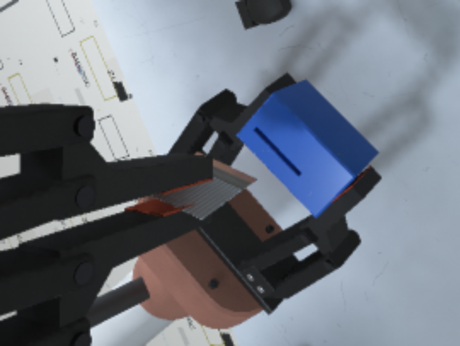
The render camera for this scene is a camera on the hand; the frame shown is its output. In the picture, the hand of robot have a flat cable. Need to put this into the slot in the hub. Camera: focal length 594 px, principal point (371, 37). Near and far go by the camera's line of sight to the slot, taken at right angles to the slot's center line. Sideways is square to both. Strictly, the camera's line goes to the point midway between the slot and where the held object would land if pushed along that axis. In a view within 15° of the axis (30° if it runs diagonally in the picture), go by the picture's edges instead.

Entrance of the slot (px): (277, 151)
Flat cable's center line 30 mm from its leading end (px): (171, 199)
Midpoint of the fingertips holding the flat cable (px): (193, 186)
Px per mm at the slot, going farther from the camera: 2.5
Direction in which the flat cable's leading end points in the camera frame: [0.27, -0.10, 0.96]
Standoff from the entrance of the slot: 27 mm
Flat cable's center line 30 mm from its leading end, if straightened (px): (172, 197)

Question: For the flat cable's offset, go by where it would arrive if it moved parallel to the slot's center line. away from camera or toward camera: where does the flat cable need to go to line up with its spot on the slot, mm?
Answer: toward camera, 3 mm

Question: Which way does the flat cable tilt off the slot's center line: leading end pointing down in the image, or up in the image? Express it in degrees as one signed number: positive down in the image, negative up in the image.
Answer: -0.6

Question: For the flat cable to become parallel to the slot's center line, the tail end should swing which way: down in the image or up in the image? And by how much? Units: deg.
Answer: Up, 0.6°

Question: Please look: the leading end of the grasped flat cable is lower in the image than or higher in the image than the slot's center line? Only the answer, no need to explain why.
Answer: Higher

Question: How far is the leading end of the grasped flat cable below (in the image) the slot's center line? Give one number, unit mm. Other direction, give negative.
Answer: -5

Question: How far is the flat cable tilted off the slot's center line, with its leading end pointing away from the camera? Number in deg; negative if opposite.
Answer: -0.6

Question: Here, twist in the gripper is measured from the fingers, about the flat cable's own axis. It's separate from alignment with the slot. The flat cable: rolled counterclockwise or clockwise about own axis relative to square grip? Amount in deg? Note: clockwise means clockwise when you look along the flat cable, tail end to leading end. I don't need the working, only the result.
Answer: Clockwise, 20.1°

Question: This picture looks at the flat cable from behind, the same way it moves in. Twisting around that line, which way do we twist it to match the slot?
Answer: Clockwise.
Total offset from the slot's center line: 6 mm
